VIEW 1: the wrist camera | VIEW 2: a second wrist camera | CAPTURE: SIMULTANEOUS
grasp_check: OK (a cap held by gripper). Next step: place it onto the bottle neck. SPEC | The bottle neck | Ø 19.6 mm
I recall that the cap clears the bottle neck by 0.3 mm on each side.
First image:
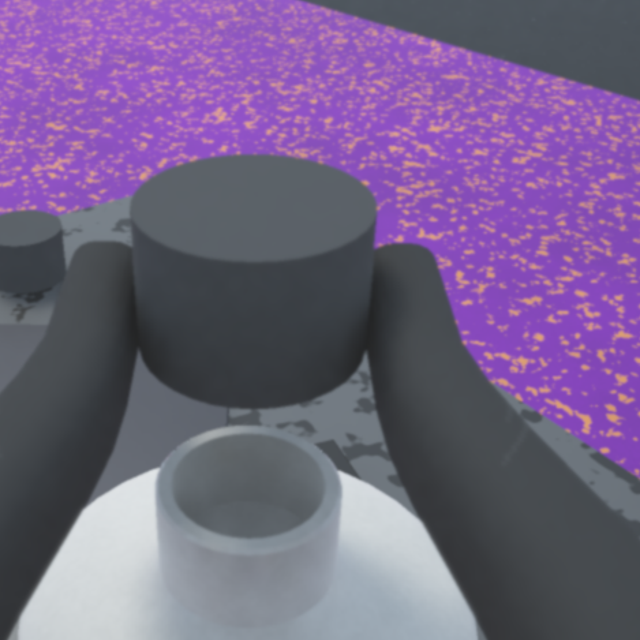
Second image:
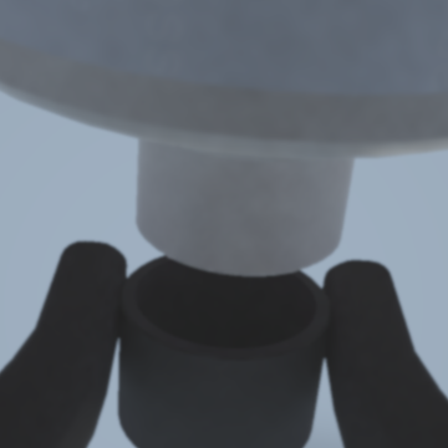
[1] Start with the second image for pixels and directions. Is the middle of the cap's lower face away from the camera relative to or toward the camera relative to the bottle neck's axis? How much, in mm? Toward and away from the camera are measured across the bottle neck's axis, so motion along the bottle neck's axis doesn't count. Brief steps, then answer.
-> The second image: leading end at (225,296), bottle neck at (238,226)
The first image: leading end at (252,341), bottle neck at (248,482)
Let g be the gap along the axis, d the offset away from the second image's camera, and s the offset to the right in the second image
s ≈ -0.6 mm
In the second image it looks 7.9 mm out along the axis: 0.9 g - 0.44 d = 7.9
In the first image it looks 14.4 mm out along the axis: 0.74 g + 0.67 d - 0.03 s = 14.4
Solving: g = 12.5 mm, d = 7.6 mm
Answer: Away, 7.6 mm
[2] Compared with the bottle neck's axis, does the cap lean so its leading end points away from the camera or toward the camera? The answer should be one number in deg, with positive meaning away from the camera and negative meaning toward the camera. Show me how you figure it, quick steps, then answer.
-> Leading end at (225,296)
10 mm back along its center line: (219,370)
If it were straight, that would be at (218,369)
The difference has a component of 0.2 px toward the camera
At about 5.03 px/mm, that's 0.2 / 5.03 = 0.0 mm
Its tail end leans asin(0.0 / 10) = 0° that way
Answer: 0
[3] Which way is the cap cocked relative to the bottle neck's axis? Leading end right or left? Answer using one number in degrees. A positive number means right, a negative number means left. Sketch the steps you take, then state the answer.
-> Leading end at (225,296)
10 mm back along its center line: (219,370)
If it were straight, that would be at (218,369)
The difference has a component of 0.4 px right
At about 8.56 px/mm, that's 0.4 / 8.56 = 0.0 mm
Its tail end leans asin(0.0 / 10) = 0° that way
Answer: 0
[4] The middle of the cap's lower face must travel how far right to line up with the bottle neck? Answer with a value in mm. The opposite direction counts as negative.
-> 0.6
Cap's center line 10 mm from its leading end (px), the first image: (252,257)
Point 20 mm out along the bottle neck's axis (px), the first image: (250,320)
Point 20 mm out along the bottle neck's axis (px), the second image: (221,392)
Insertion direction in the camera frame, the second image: [0.07, -0.85, -0.53]
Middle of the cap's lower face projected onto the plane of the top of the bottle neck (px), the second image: (235,193)
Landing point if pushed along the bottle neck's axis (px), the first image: (250,435)
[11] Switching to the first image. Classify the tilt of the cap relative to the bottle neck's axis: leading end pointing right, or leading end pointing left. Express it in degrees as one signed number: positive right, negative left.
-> 0
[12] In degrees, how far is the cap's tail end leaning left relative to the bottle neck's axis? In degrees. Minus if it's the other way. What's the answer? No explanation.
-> 0
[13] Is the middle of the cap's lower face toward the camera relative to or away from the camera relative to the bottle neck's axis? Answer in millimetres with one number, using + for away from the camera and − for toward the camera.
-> 7.6
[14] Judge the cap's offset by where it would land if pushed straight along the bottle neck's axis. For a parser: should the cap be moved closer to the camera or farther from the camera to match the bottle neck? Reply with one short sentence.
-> It should be moved closer to the camera.
